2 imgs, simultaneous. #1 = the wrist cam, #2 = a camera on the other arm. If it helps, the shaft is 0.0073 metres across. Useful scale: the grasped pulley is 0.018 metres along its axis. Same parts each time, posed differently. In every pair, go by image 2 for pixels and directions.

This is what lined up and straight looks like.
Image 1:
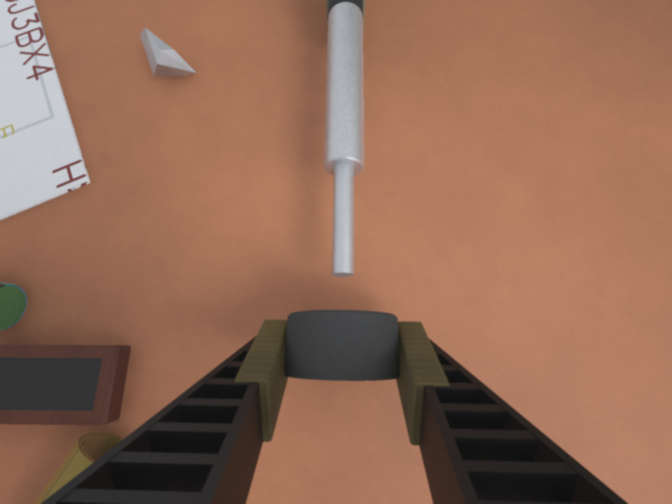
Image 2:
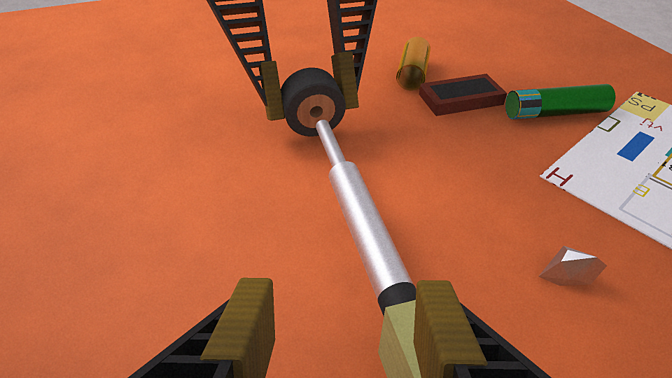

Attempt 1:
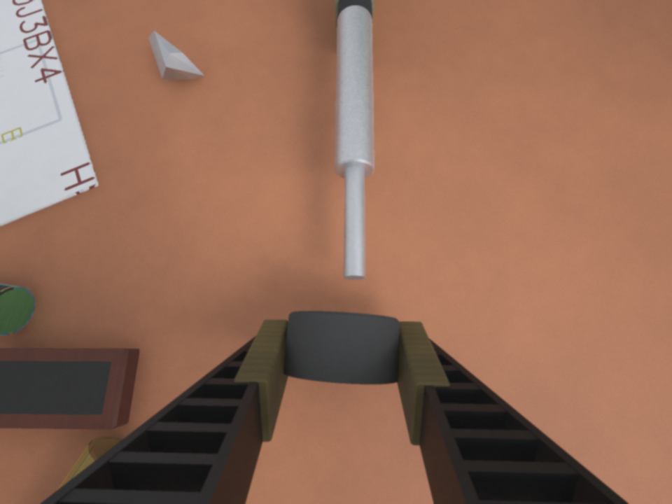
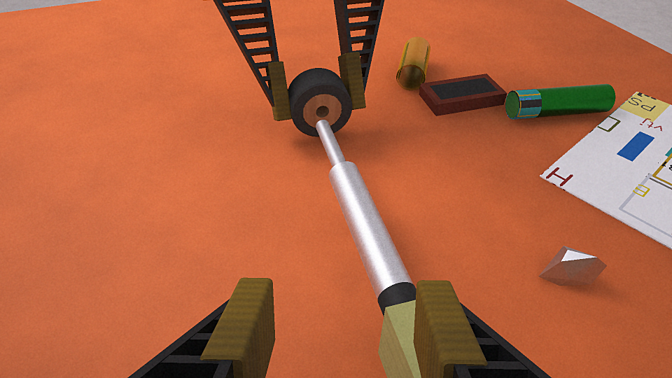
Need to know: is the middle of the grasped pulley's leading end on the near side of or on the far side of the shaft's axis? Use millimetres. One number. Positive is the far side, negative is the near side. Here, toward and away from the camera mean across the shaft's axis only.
1.1
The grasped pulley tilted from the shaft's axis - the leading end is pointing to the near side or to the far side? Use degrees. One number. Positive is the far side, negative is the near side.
-3
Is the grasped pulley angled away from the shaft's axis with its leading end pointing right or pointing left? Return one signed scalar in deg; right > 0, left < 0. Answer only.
-2
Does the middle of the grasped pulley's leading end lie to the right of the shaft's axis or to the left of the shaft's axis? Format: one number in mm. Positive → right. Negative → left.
3.2
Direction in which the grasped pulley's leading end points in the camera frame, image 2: [0.23, 0.65, -0.72]
